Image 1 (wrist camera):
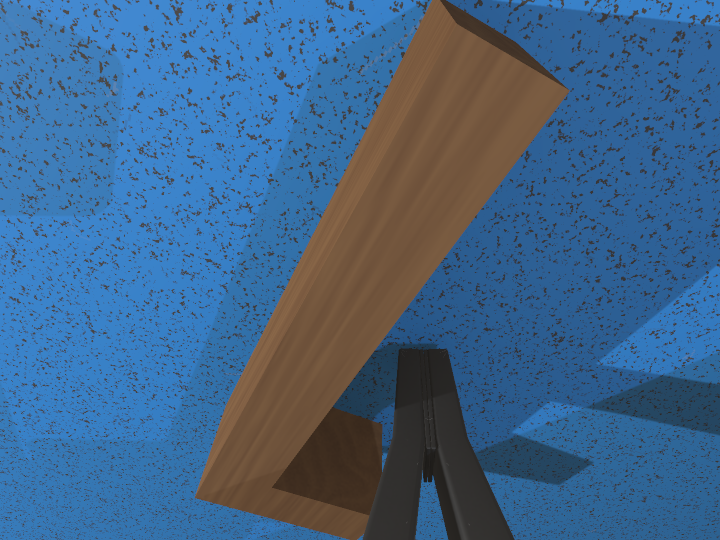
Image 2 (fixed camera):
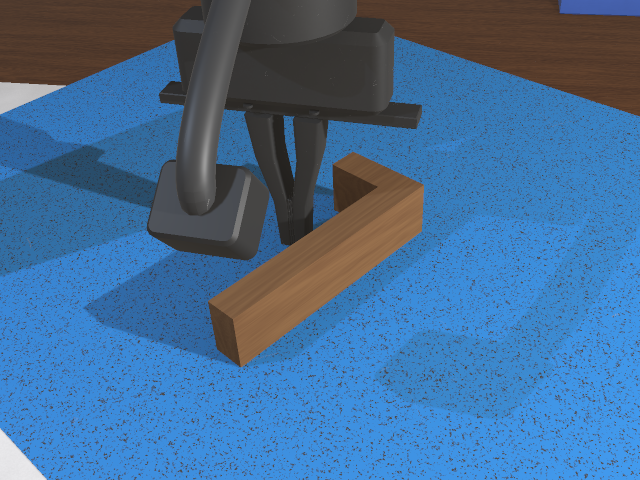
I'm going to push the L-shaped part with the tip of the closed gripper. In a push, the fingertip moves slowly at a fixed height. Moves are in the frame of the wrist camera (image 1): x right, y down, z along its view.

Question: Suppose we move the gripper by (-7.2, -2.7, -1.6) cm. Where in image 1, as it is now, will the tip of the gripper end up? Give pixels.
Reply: (160, 278)

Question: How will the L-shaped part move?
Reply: It slides, and turns clockwise by about 30° (seen from above).
